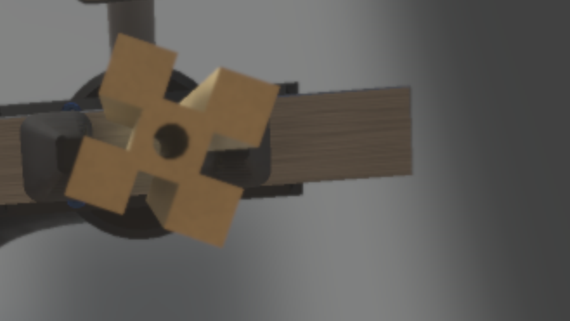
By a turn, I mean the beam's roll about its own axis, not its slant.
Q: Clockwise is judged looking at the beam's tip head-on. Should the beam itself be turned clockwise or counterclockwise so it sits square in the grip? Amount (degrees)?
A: 22.5° counterclockwise
